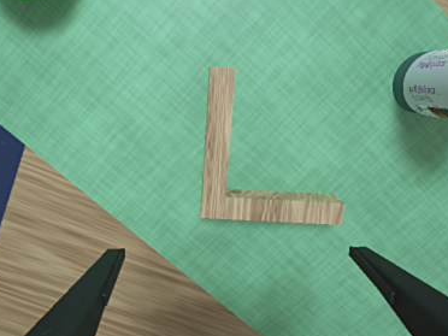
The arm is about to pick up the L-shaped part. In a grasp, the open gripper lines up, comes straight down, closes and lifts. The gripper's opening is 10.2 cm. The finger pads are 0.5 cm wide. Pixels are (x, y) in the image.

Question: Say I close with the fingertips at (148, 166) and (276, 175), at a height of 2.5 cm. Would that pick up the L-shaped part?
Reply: No
